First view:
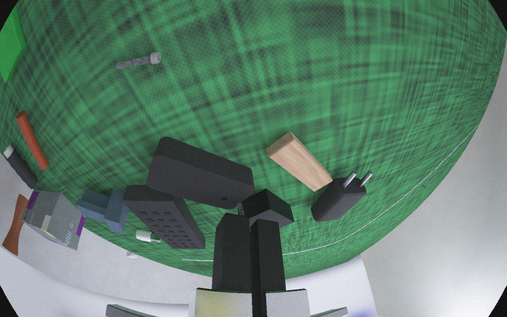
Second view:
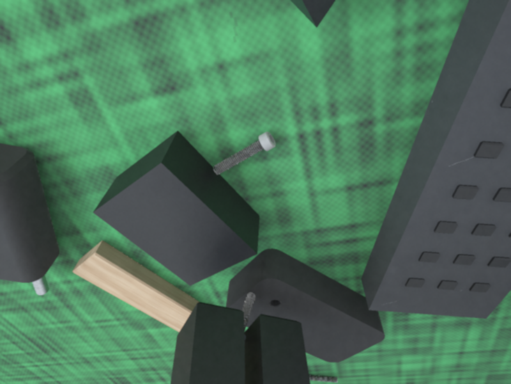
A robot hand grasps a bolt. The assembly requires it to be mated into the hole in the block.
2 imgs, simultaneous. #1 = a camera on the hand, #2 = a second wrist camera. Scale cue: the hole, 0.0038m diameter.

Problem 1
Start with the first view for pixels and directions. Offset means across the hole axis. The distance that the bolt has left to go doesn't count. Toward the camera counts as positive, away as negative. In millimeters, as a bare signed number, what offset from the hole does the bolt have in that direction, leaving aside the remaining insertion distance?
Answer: -4.8

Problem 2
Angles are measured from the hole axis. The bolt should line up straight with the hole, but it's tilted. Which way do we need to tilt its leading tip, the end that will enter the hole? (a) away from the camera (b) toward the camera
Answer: a

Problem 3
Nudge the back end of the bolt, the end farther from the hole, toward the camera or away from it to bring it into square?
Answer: Toward the camera

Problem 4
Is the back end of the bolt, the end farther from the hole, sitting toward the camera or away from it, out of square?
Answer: Away from it

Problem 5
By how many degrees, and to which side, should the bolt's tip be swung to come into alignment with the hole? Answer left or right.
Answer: 11 degrees, right

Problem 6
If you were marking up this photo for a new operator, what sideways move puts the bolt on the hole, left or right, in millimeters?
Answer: Left, 8.6 mm

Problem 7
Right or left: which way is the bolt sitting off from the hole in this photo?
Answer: right

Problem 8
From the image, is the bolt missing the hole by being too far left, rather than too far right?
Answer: No
